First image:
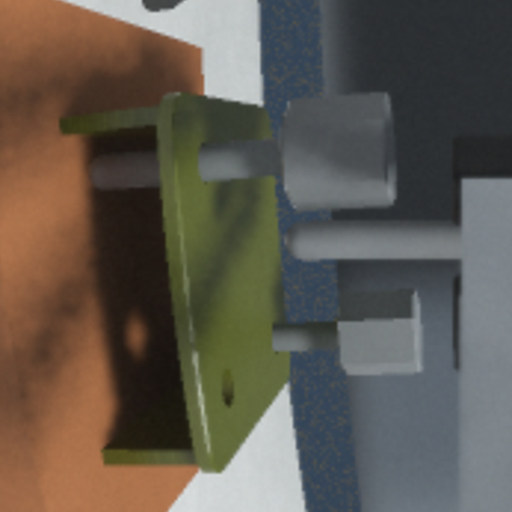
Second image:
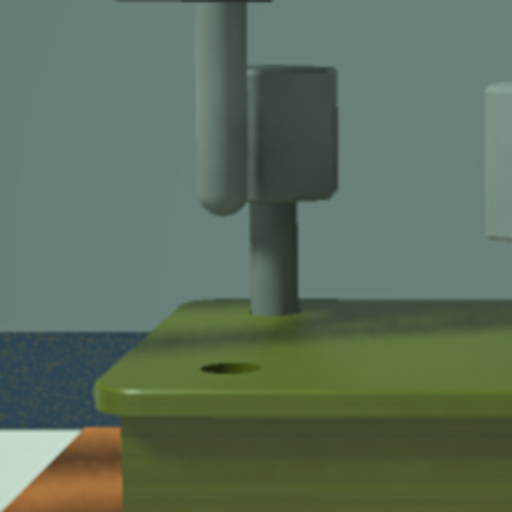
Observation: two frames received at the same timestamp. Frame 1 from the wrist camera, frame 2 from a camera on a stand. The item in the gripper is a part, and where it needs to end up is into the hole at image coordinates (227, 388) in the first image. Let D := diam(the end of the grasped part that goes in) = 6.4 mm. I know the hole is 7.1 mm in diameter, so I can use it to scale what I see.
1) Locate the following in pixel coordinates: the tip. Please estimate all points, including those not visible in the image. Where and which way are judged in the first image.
(285, 240)
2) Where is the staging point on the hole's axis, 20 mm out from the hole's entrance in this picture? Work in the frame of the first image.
(334, 384)
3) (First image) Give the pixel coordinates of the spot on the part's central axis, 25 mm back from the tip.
(434, 239)
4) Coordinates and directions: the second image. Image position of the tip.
(223, 215)
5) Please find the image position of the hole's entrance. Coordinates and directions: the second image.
(231, 368)
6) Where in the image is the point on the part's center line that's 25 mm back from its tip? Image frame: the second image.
(220, 18)
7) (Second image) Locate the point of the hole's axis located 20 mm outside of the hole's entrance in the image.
(227, 196)
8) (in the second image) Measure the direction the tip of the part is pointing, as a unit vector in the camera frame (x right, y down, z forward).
[-0.03, 0.98, 0.21]
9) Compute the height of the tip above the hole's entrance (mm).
14.7 mm
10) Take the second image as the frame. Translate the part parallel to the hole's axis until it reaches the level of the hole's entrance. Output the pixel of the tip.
(225, 329)
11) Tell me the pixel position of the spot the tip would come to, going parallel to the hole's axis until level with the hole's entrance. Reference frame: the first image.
(203, 245)
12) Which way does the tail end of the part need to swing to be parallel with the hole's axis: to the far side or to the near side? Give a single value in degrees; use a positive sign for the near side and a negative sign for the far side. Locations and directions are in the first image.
1
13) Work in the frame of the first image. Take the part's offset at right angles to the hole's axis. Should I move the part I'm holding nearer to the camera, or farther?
I should move it farther.
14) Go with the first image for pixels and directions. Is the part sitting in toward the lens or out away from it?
in
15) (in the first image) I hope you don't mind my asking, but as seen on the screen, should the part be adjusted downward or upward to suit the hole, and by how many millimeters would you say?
Downward, 25.0 mm
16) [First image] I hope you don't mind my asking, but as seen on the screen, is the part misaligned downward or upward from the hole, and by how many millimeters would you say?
Upward, 25.0 mm
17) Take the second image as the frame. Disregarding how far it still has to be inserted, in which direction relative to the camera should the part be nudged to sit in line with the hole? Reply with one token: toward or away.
toward
